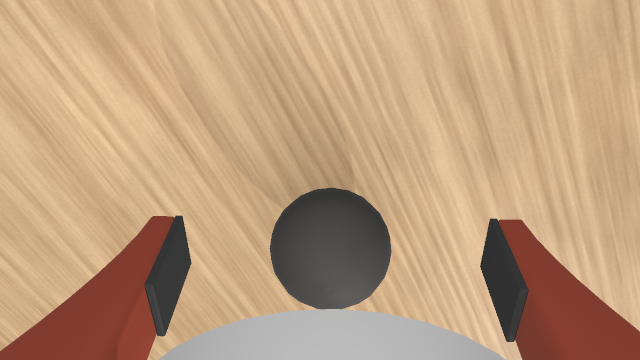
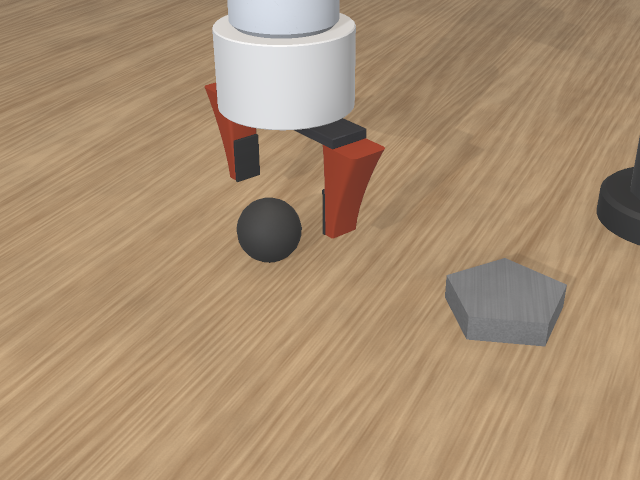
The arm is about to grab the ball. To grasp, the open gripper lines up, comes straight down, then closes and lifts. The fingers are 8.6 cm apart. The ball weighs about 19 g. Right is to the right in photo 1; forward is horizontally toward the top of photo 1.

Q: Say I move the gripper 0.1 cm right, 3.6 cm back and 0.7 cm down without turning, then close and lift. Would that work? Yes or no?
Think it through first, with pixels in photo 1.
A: Open fingertips: [208, 310] and [462, 313]
Their height above the table: 2.7 cm
Way in: clear.
The fingers overlap it by 0.8 cm from their tips.
They meet a corner or a slope.
That's too steep for friction to hold.
Answer: No
